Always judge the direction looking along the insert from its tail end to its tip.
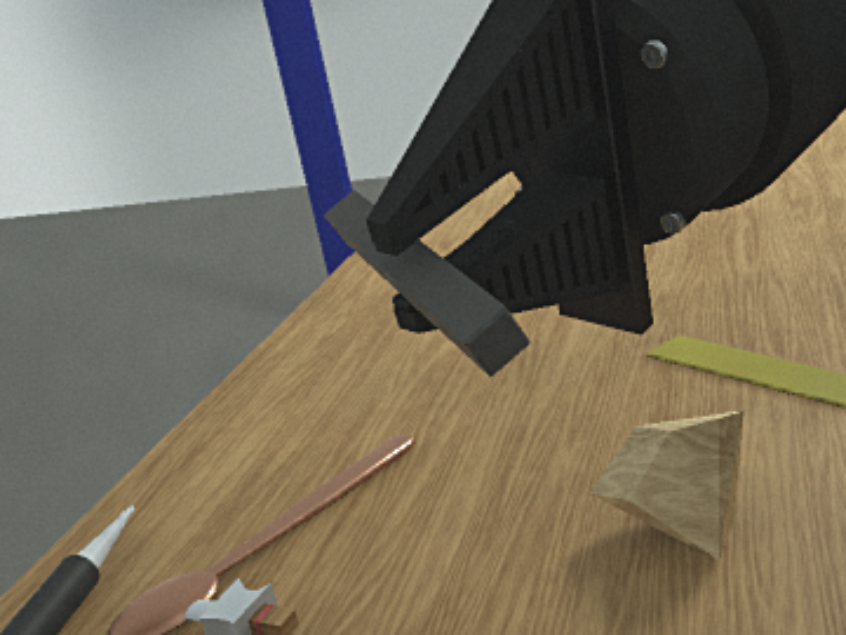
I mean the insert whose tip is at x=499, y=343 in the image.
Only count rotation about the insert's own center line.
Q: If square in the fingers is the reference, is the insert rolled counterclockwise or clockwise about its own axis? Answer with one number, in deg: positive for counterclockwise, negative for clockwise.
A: -18
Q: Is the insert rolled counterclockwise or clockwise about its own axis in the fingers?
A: clockwise
